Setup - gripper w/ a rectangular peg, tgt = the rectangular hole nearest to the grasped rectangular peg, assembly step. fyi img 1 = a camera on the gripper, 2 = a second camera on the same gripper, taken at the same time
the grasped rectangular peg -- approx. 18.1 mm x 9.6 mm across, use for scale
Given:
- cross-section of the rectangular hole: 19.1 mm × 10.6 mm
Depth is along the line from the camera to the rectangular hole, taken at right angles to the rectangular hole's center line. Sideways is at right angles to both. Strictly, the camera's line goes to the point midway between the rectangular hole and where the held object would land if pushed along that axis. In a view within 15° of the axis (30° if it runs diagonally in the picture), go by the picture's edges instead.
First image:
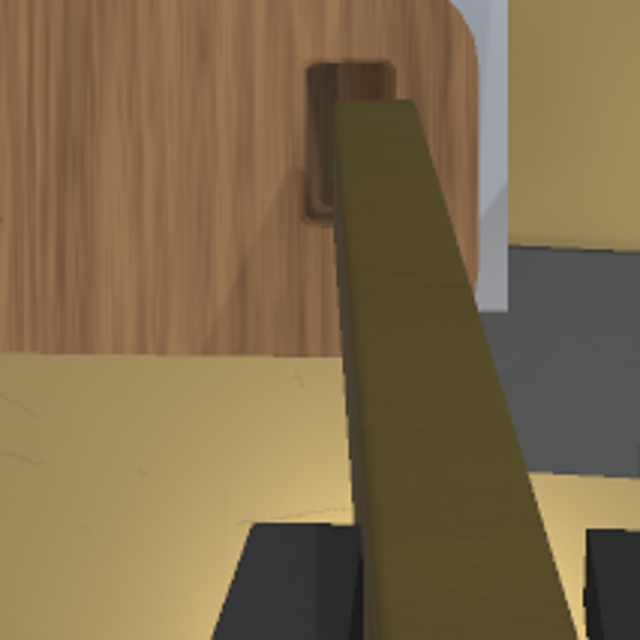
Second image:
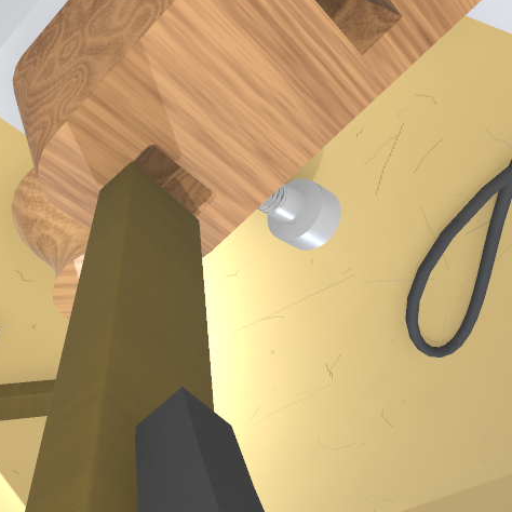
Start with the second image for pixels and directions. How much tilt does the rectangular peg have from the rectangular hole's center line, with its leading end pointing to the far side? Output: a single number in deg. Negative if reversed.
14

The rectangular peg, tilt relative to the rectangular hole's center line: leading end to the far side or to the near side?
far side

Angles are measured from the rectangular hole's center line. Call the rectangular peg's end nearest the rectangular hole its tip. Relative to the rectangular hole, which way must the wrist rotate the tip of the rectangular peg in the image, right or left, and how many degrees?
Left, 14 degrees

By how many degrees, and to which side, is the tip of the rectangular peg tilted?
14° to the right

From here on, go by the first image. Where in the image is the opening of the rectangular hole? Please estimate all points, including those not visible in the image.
(347,142)

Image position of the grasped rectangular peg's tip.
(374,173)

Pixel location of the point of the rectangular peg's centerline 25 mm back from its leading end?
(392,284)

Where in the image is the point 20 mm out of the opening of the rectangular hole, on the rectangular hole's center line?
(324,160)

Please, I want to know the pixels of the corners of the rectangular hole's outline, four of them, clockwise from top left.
(303,63), (391,63), (391,222), (304,221)

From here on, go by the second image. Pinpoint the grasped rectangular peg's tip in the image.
(149,207)

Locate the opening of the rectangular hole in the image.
(166,189)

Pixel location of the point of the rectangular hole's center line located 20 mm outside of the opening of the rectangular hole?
(203,251)

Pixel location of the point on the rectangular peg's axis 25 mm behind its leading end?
(143,284)

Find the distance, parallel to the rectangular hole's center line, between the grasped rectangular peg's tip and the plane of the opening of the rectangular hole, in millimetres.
4.4 mm

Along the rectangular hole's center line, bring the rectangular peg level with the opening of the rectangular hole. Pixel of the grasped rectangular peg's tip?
(142,194)

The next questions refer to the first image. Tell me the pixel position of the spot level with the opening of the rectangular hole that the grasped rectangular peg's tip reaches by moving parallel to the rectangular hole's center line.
(377,169)

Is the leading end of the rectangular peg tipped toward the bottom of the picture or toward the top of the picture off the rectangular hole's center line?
up

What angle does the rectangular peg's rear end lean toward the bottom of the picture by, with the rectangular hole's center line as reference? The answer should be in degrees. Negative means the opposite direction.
17

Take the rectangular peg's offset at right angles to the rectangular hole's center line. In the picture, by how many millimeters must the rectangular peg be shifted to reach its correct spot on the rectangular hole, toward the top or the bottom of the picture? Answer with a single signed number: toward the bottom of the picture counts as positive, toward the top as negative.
-3.2 mm
